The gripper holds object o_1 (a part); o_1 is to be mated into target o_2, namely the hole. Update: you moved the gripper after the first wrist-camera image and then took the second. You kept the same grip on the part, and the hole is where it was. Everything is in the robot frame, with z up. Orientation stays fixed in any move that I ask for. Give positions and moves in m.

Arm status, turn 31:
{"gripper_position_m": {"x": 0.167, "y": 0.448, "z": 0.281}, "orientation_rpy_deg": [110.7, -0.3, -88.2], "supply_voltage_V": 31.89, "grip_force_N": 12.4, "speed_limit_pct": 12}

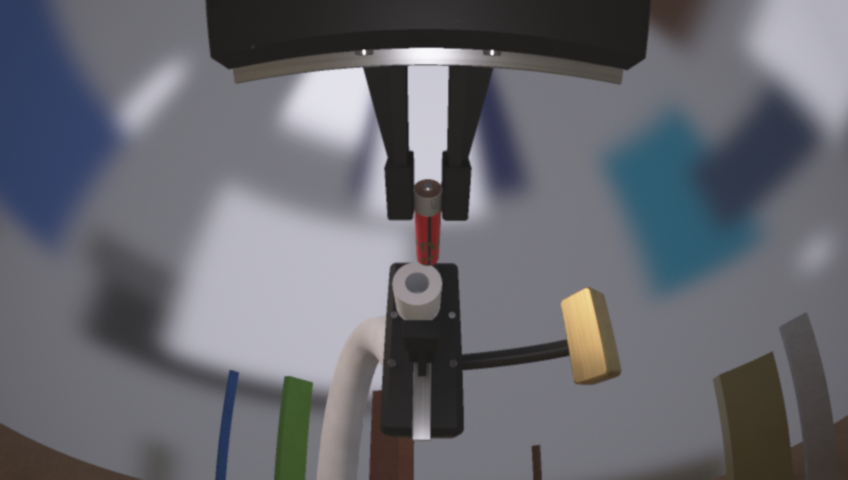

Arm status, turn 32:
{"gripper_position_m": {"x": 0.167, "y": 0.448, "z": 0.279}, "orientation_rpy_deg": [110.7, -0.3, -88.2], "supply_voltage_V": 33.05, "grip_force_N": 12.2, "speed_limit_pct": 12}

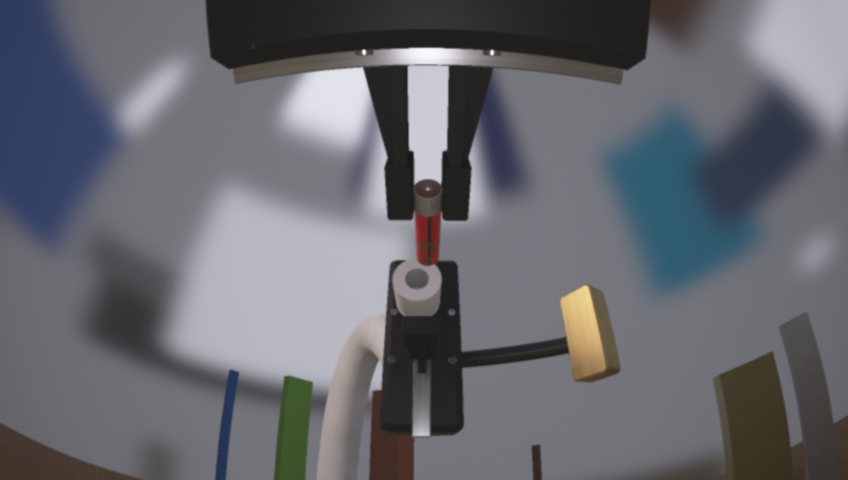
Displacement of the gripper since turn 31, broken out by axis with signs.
{"x": 0.000, "y": 0.000, "z": -0.002}
